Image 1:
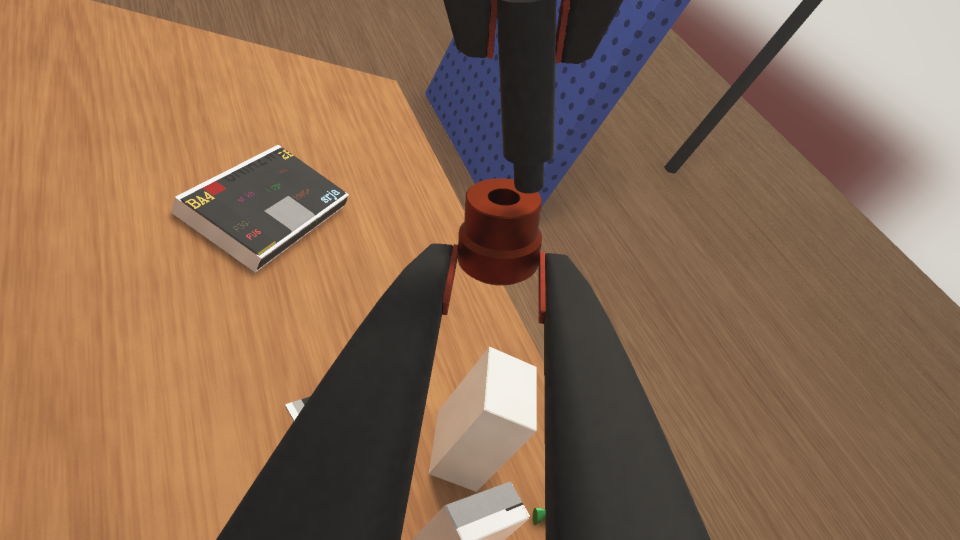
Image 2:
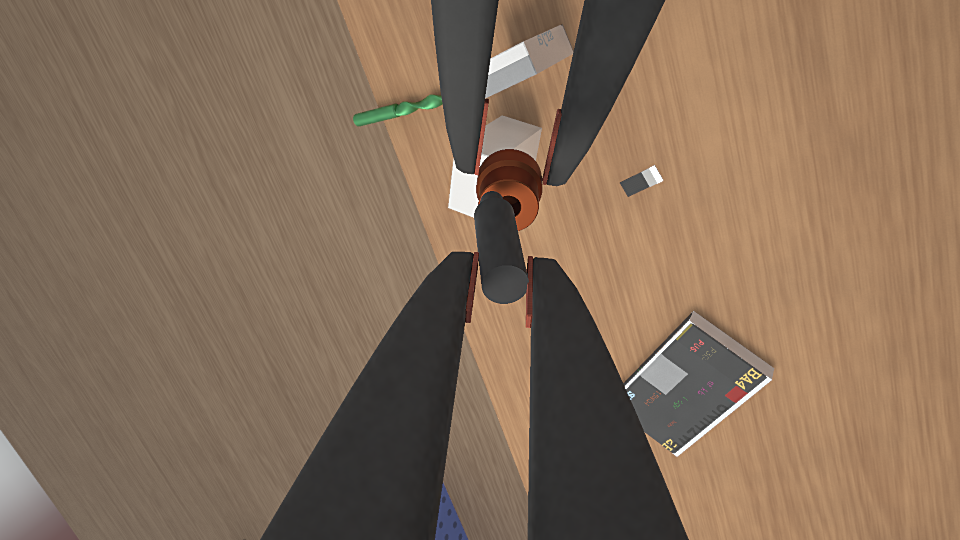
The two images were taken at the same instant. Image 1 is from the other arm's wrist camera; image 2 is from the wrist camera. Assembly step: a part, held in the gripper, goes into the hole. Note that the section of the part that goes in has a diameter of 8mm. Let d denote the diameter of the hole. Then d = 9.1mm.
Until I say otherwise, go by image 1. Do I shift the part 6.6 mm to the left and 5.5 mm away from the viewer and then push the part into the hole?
Not yet. Tilt the part's rear end 6.6 degrees to the right, pivoting on its tip. Then make that move, and guide it straight in.
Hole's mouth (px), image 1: [503, 196]
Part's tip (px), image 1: [529, 186]
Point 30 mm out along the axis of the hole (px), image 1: [513, 95]
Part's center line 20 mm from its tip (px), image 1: [528, 117]
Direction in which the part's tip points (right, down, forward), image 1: [0.07, 0.77, 0.63]
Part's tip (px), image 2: [491, 201]
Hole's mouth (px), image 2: [508, 207]
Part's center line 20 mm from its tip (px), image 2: [496, 230]
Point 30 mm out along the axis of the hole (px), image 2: [506, 253]
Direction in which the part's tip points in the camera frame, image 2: [-0.05, -0.57, 0.82]
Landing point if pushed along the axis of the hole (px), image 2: [492, 190]
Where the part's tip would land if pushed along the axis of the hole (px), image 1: [526, 209]
